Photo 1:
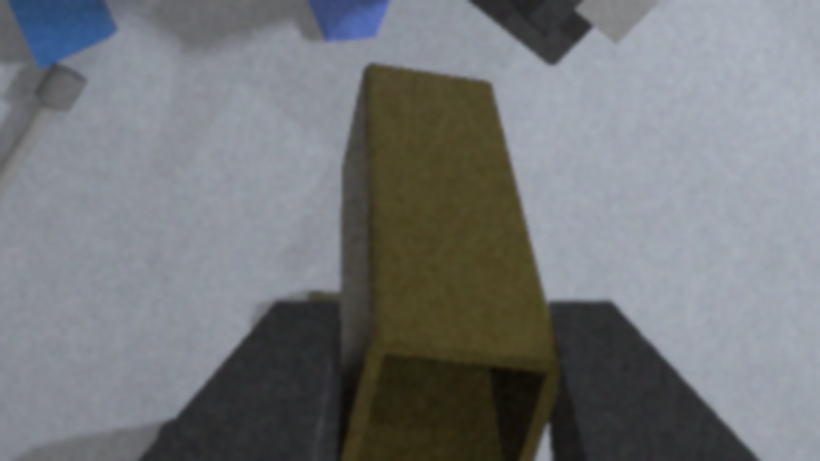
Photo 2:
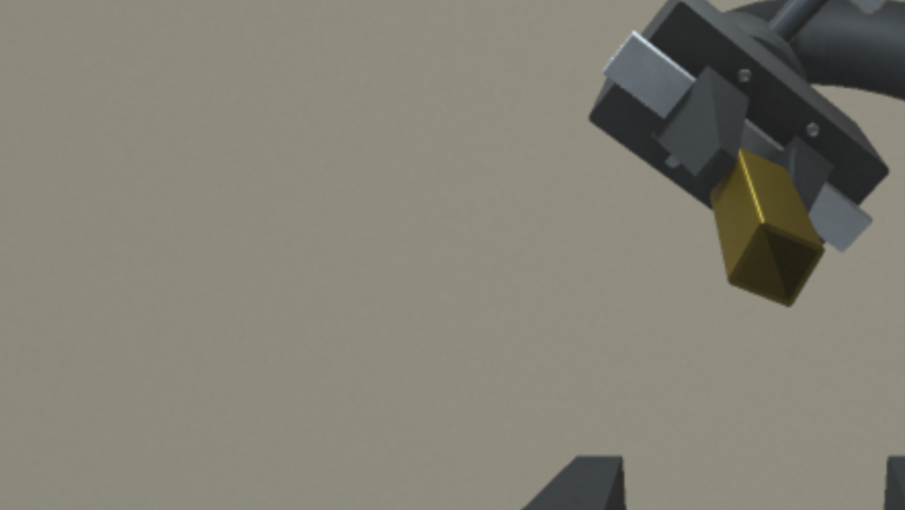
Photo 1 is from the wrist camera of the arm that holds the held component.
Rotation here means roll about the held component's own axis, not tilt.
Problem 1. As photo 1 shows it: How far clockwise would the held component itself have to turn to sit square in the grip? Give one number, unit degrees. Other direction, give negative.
-12
